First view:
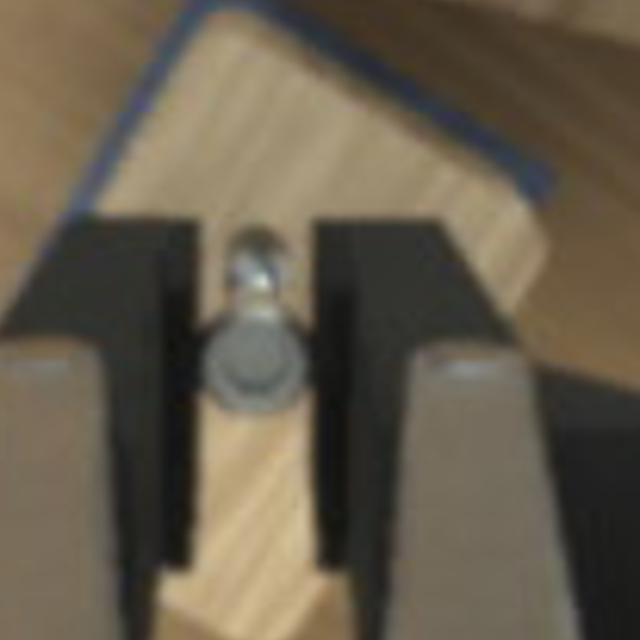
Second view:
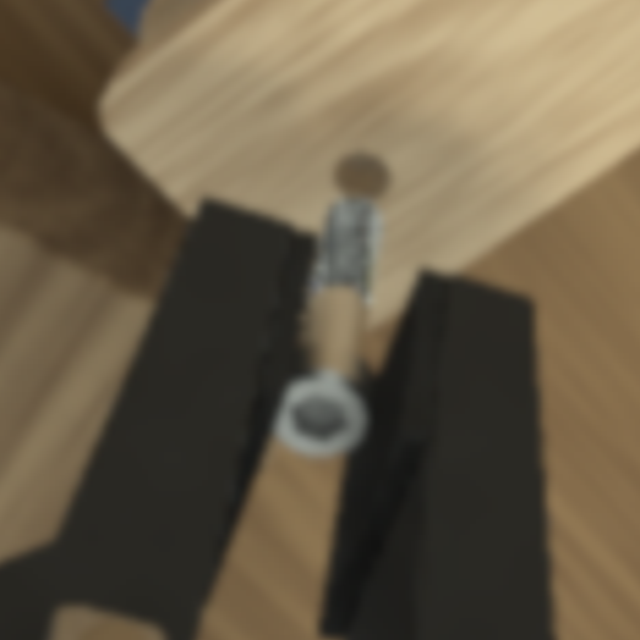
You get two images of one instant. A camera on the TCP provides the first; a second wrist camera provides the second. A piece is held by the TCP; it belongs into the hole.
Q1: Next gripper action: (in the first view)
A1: It's lined up and straight, so push it straight in.
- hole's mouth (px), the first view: (256, 255)
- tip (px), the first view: (256, 273)
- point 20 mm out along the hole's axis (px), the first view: (256, 306)
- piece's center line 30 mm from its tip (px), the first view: (255, 361)
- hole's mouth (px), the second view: (362, 177)
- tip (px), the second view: (354, 219)
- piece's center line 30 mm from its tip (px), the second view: (320, 408)
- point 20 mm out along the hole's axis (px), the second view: (342, 286)
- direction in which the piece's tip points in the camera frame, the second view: [0.00, -0.41, 0.91]
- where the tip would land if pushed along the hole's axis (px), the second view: (362, 178)
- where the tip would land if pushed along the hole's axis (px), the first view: (256, 254)
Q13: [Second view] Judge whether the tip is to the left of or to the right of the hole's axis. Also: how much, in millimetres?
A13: 0.0 mm
